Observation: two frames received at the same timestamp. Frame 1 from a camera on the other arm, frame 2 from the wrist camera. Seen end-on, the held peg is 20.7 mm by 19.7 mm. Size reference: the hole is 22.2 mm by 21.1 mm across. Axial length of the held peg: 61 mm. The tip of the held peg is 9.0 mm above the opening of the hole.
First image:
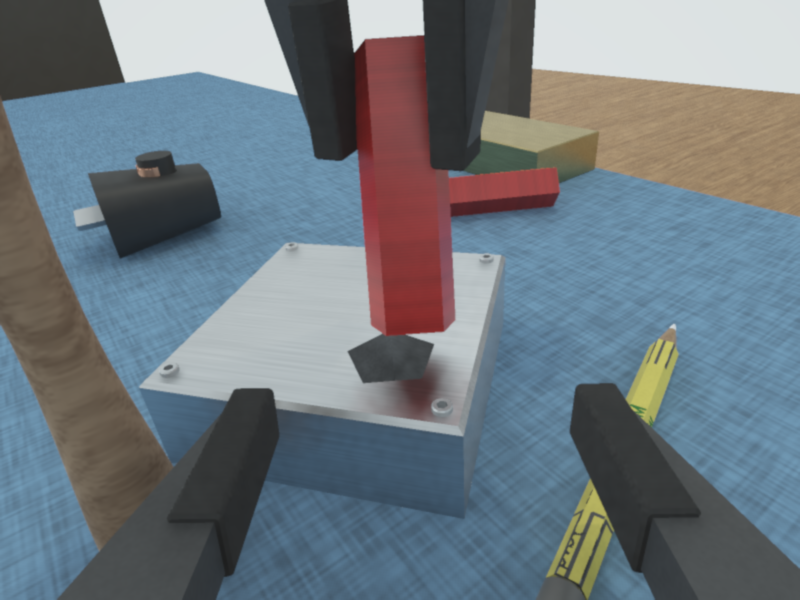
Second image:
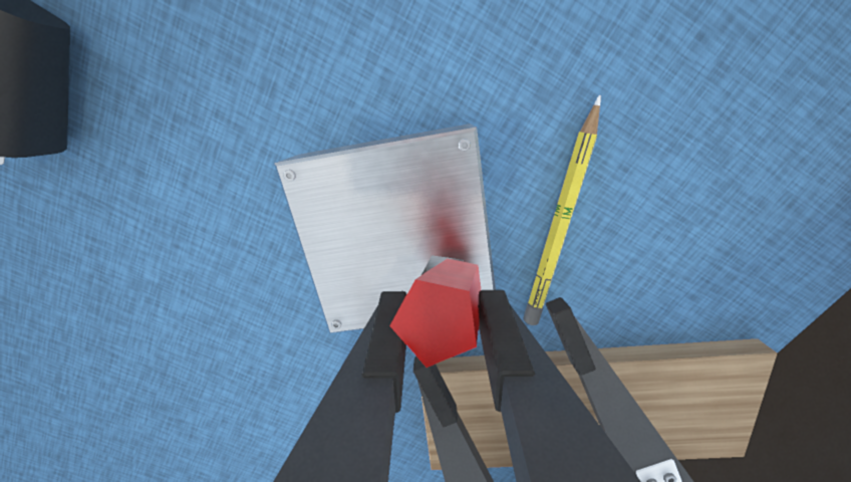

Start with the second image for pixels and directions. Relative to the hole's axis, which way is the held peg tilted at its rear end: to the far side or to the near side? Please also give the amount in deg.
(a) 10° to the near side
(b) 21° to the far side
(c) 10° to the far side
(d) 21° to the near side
d
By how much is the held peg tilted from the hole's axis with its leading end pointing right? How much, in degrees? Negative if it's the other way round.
7
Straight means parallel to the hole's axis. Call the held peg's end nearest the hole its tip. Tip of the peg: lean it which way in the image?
Left
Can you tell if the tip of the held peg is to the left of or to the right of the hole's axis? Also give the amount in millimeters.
right, 5.8 mm
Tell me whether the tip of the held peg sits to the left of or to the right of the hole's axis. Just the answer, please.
right
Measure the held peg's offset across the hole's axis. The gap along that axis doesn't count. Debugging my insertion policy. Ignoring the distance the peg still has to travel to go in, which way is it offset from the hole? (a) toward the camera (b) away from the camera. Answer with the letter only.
a
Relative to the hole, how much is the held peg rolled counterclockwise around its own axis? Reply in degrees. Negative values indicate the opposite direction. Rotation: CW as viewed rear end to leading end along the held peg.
0
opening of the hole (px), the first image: (391, 356)
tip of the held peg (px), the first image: (413, 325)
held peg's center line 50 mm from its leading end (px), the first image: (399, 104)
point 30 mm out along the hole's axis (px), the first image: (380, 246)
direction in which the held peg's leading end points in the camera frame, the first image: [0.07, 0.98, 0.16]
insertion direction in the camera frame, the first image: [0.07, 0.85, 0.52]
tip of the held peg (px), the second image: (458, 282)
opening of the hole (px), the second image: (444, 277)
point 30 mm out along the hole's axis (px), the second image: (446, 316)
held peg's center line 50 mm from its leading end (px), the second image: (441, 310)
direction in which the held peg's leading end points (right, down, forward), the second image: [0.18, -0.01, 0.98]
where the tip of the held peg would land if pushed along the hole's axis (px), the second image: (457, 272)
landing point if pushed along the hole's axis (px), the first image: (415, 355)
